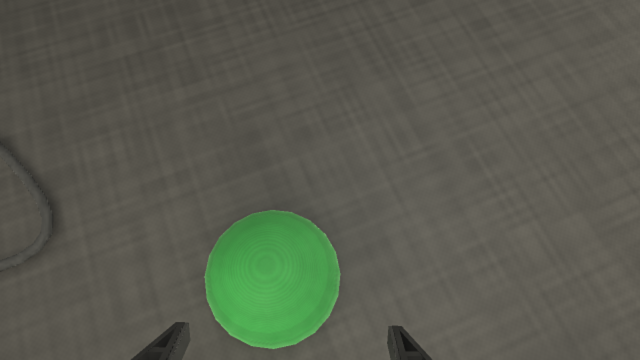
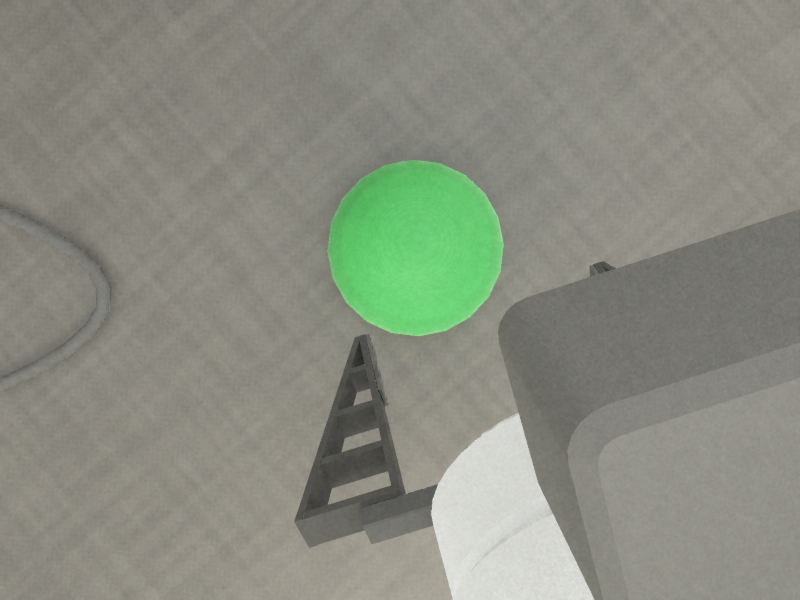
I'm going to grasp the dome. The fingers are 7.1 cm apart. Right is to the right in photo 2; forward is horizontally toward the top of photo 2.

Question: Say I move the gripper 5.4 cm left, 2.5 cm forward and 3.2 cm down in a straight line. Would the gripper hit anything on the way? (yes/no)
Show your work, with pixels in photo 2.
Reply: Path of the gripper's tip: (480, 308) to (318, 235)
Height above the table: 5.2 cm to 2.0 cm
After 4.7 cm, a finger hits the dome at (465, 234).
Answer: yes
